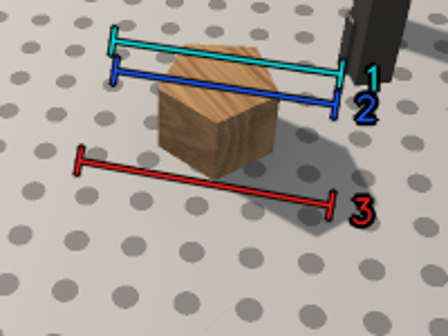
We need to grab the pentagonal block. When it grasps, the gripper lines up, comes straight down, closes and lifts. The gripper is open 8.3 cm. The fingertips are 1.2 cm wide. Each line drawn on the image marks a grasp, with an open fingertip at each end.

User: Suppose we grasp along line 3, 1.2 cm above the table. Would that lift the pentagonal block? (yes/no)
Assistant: no
